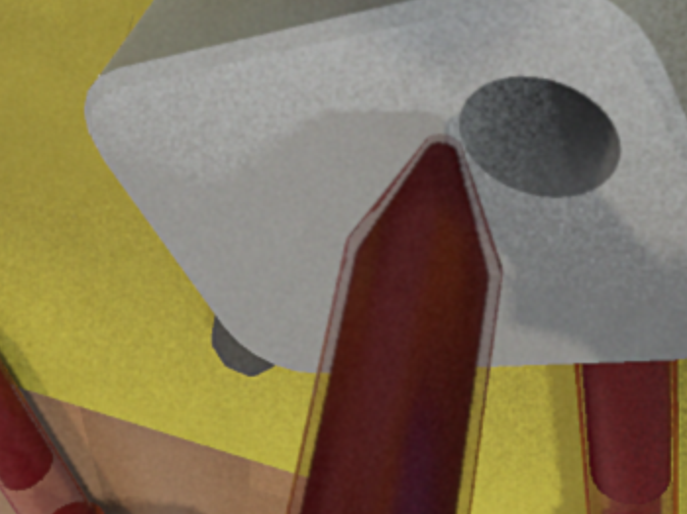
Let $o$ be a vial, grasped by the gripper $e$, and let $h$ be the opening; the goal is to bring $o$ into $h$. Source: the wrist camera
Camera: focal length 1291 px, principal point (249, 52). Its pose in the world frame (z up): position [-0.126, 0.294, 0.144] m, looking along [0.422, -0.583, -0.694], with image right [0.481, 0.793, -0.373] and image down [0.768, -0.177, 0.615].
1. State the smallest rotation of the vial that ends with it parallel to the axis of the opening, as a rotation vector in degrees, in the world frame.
[1, -13, 0]
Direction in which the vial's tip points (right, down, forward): [0.23, -0.77, 0.59]
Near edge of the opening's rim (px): (560, 82)
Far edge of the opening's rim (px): (517, 190)

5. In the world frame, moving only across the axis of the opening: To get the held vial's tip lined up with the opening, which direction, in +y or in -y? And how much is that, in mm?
+y, 8.0 mm

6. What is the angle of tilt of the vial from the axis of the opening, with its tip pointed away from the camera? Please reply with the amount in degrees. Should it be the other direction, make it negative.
-9.6
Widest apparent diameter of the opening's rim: 166 px
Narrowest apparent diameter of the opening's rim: 116 px
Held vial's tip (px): (443, 144)
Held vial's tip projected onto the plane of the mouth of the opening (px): (454, 118)

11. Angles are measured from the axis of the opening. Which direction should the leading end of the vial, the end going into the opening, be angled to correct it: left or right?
right

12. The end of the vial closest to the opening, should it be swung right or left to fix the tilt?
It should be swung right.
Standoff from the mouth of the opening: 4.3 mm
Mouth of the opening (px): (537, 138)

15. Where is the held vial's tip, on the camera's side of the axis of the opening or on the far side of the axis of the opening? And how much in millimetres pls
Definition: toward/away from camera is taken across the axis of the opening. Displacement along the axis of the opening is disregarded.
Far side, 1.4 mm

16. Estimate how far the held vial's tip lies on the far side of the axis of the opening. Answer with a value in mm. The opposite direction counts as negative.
1.4

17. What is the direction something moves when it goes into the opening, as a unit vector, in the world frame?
[0.00, 0.00, -1.00]
